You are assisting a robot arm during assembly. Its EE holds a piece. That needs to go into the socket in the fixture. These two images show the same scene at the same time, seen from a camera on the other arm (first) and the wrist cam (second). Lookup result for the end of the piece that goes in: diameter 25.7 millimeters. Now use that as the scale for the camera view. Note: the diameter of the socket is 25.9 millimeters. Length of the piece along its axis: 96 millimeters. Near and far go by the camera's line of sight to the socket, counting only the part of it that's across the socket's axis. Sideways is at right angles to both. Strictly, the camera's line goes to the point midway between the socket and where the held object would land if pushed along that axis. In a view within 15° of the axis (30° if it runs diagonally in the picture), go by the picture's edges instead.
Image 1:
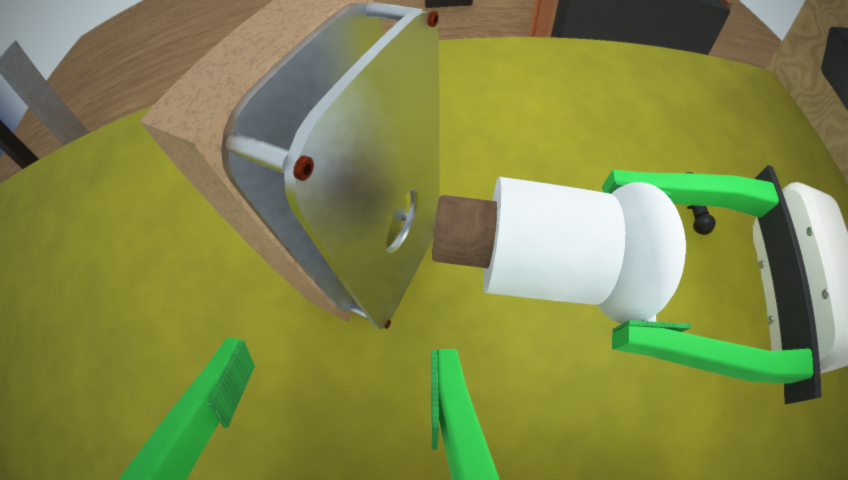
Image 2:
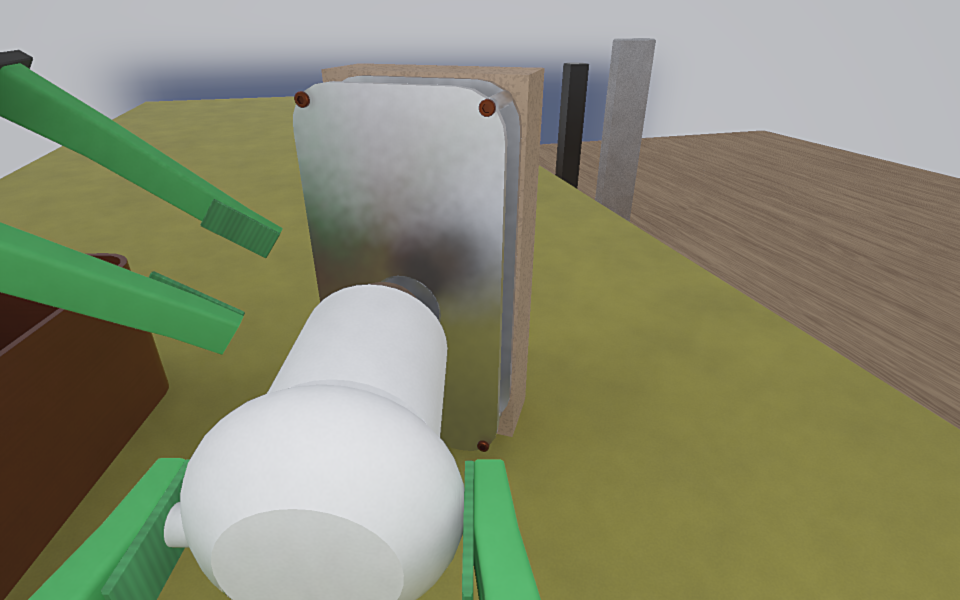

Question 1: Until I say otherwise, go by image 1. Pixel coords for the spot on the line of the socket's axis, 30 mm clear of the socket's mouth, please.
(471, 249)
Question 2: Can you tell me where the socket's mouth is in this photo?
(403, 221)
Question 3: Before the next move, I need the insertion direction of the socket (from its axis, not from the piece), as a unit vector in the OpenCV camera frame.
[-0.90, -0.37, 0.22]
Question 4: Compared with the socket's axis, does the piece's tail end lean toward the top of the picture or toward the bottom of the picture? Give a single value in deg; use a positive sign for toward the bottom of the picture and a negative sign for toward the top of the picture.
-14.8
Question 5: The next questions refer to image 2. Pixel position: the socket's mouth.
(405, 309)
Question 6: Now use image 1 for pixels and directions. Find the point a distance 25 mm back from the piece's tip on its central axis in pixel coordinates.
(501, 236)
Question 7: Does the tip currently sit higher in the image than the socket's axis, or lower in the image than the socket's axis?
higher
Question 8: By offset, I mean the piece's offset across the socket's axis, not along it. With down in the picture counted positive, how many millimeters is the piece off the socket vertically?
-2 mm
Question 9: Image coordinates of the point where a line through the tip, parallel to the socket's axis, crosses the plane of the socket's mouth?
(401, 214)
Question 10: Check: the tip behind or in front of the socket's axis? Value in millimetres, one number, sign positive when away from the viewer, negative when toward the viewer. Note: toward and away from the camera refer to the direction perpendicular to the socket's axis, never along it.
-6
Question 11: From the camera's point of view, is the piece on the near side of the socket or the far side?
The near side.
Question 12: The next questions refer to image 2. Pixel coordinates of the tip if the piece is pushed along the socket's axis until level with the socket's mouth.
(403, 294)
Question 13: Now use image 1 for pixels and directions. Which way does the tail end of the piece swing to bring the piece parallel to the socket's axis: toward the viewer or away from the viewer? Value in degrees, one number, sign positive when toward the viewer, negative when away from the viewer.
7.7
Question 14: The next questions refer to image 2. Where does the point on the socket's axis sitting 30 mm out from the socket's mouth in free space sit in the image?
(369, 352)
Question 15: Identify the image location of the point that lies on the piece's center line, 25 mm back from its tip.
(373, 355)
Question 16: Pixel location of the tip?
(386, 313)
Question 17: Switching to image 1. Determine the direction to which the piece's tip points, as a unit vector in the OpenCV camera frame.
[-0.99, -0.12, 0.09]
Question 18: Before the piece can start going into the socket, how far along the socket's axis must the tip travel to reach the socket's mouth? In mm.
15 mm
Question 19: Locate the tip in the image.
(436, 227)
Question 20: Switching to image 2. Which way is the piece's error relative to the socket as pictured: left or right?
Left
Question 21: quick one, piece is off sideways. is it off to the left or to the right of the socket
to the left
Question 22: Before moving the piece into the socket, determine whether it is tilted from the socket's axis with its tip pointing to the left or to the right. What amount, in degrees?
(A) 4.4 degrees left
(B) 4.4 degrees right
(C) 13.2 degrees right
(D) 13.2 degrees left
D
